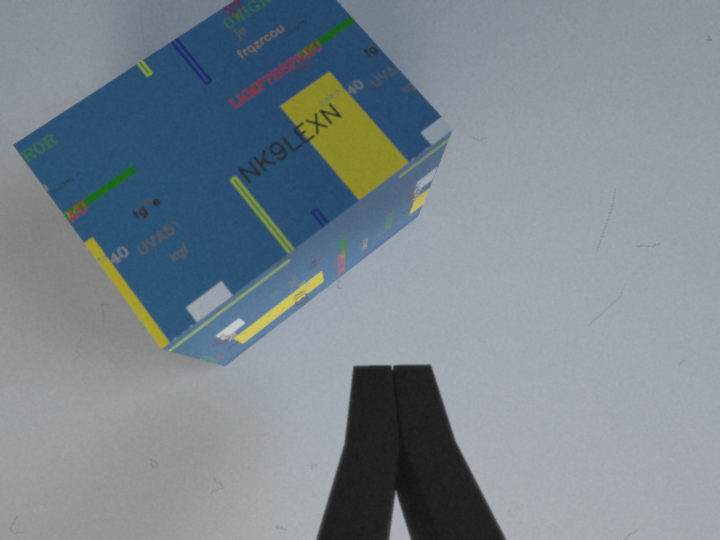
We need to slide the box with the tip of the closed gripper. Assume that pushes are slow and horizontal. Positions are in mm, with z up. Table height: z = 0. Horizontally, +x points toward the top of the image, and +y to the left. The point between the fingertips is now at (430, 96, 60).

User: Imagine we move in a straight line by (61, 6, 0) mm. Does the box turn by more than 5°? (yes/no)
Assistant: yes

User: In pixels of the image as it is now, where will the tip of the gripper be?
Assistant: (363, 138)

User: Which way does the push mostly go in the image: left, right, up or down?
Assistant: up

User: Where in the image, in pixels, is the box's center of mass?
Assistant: (257, 188)

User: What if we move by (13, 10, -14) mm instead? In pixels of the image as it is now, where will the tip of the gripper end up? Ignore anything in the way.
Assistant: (344, 341)

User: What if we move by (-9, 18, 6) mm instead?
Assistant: (303, 438)

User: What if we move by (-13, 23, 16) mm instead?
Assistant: (272, 462)

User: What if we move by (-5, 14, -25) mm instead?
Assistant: (329, 412)
